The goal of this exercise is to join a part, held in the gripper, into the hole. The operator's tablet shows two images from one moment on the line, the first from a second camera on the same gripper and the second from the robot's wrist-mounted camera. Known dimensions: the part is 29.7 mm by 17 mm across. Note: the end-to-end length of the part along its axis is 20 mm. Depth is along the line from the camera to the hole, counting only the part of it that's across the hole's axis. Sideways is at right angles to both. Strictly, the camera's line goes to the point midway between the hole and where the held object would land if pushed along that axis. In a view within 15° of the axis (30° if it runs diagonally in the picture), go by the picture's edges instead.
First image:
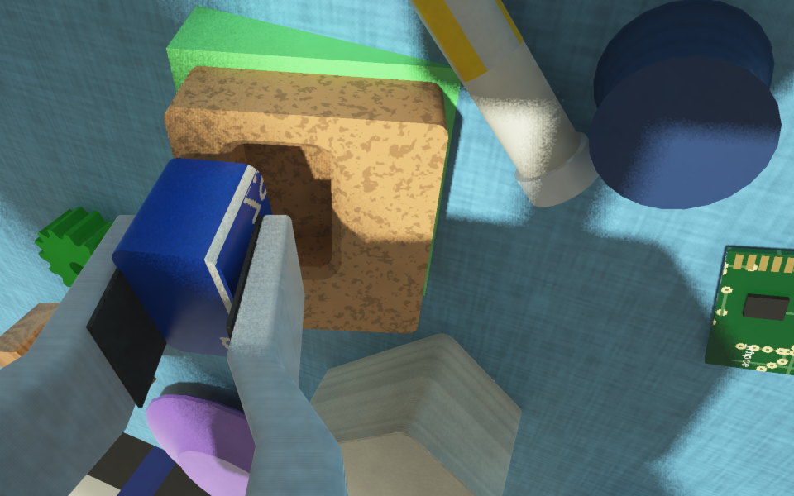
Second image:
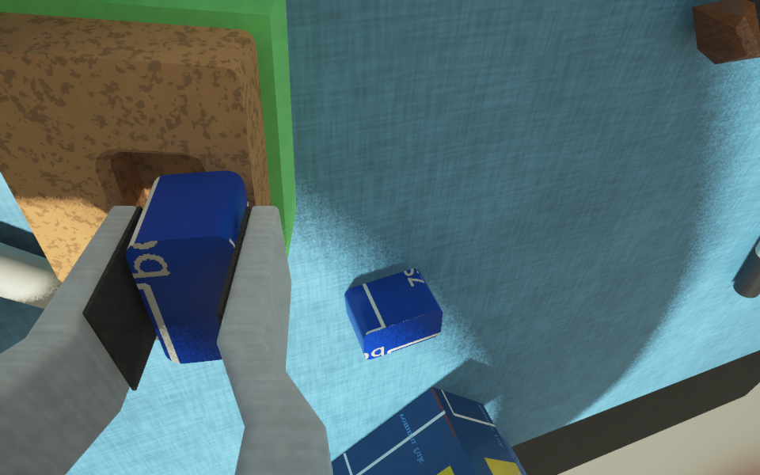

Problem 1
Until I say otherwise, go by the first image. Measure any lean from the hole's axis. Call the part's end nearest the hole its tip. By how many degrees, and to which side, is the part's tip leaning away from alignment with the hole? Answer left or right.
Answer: 5 degrees, right
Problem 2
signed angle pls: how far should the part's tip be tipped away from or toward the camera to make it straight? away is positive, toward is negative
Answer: +8°
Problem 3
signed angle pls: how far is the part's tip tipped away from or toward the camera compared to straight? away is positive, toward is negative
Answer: -8°
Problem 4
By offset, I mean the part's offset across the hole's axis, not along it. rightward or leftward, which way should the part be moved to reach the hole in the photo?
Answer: rightward
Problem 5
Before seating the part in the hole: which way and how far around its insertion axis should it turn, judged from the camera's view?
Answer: clockwise 4°
